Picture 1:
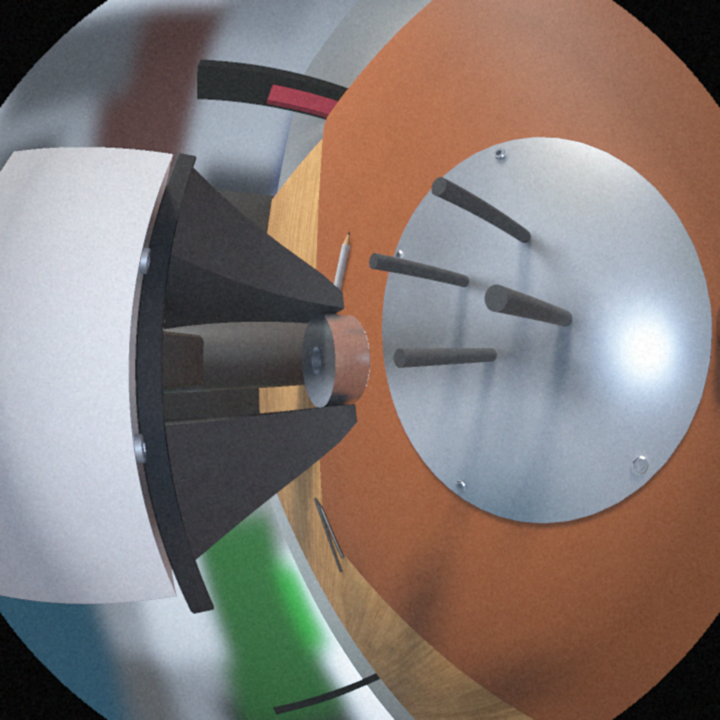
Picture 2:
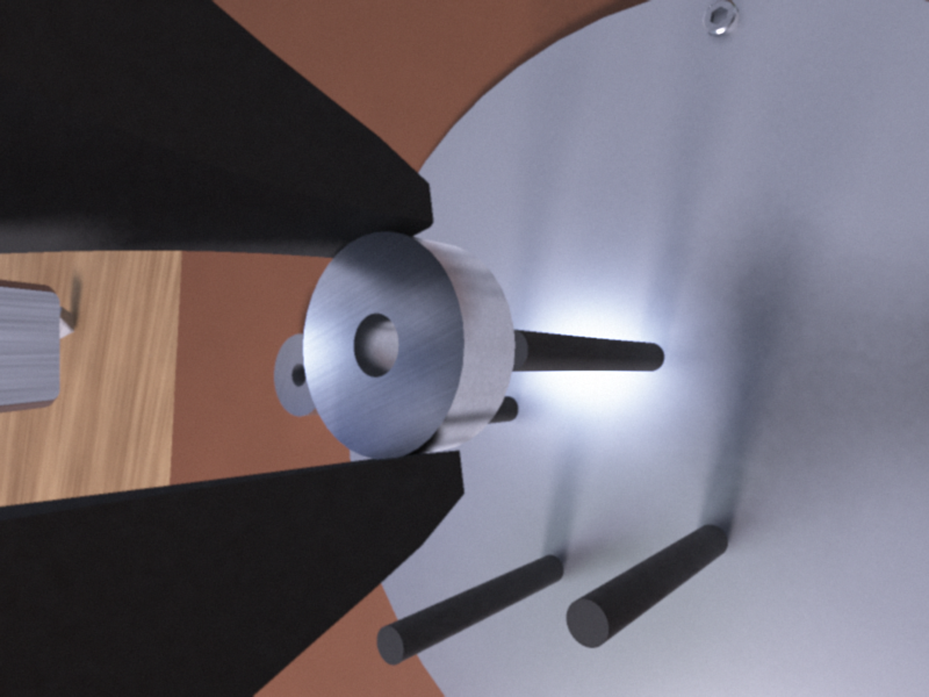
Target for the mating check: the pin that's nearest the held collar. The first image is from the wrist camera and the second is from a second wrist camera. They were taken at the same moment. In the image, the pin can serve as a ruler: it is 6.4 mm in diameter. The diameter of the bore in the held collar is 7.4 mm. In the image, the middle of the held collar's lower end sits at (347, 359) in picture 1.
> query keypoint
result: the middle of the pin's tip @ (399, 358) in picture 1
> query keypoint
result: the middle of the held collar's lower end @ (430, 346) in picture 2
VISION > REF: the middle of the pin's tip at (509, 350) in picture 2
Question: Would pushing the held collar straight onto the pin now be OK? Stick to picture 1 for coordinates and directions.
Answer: Not yet. Shift the held collar 1 mm toward the camera. Then slide it straight on.
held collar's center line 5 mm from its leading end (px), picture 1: (331, 360)
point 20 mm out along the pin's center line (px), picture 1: (344, 360)
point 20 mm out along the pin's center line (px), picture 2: (420, 345)
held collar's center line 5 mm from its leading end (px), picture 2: (403, 345)
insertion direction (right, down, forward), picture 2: [0.61, 0.03, 0.79]
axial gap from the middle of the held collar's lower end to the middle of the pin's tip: 19 mm
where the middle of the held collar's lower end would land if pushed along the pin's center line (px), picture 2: (513, 350)
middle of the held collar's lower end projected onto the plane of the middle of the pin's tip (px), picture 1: (398, 357)
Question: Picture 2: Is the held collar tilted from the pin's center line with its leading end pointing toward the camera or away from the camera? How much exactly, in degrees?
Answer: 0°
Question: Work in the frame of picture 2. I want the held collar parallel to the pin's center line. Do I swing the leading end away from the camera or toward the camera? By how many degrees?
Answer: 0°
